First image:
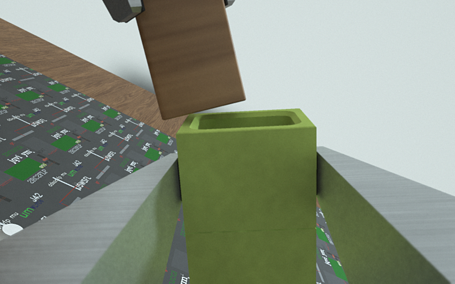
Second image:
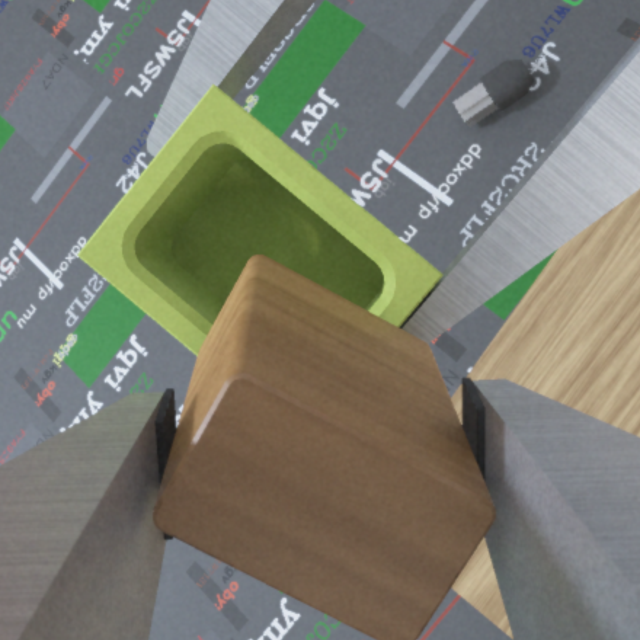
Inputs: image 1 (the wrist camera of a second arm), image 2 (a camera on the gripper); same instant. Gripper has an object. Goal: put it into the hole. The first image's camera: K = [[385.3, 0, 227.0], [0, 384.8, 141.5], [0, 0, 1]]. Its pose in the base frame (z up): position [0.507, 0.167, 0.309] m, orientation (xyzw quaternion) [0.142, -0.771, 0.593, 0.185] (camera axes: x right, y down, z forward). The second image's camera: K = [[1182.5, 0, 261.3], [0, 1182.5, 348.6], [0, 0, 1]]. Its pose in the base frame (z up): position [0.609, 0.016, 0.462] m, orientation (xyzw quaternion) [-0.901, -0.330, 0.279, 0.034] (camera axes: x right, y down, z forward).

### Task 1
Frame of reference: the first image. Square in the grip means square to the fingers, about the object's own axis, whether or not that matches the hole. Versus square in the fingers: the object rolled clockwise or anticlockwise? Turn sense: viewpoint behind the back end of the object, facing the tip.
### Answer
clockwise

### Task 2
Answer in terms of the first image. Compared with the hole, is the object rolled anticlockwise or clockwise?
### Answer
anticlockwise

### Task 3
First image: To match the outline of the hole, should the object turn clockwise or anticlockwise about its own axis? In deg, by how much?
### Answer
10.4 degrees clockwise

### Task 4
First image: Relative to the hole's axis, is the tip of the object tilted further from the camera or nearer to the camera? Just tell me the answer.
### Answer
nearer

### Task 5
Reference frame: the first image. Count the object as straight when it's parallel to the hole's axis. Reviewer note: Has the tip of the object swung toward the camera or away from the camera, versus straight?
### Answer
The tip has swung 6.7° toward the camera.

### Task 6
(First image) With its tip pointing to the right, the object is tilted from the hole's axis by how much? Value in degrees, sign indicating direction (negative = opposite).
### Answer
10.0

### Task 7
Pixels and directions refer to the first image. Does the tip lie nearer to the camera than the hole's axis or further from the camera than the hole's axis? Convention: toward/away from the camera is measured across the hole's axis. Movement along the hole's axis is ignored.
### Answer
further

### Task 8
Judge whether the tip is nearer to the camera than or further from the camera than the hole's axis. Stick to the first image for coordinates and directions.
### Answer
further

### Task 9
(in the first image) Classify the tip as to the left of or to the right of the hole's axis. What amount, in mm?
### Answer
18.2 mm left

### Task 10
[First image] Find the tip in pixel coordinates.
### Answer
(203, 109)

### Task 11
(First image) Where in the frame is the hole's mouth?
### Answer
(244, 119)

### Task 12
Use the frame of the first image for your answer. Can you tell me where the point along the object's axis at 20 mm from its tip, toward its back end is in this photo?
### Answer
(192, 65)

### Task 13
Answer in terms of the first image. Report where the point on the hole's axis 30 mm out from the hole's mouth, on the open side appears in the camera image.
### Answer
(241, 49)

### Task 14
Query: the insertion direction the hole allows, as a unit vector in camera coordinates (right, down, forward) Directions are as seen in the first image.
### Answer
[0.06, 0.96, 0.26]

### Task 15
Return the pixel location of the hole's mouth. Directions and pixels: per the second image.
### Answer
(257, 264)

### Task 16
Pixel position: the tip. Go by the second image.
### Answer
(314, 352)

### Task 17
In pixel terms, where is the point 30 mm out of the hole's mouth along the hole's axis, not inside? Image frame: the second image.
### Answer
(237, 266)

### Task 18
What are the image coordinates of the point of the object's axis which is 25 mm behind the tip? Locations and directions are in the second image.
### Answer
(316, 395)

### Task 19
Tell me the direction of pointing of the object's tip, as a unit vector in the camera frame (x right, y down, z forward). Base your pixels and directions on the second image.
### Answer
[0.03, -0.27, 0.96]

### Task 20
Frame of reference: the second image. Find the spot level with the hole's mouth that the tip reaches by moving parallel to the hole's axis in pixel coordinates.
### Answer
(315, 350)

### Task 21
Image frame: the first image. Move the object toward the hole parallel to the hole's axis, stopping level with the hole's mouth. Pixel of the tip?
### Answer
(204, 119)

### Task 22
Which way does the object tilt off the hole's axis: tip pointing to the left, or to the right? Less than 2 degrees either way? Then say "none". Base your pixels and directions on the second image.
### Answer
left

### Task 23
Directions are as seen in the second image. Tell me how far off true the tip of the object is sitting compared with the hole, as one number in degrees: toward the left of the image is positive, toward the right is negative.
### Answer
4.0°
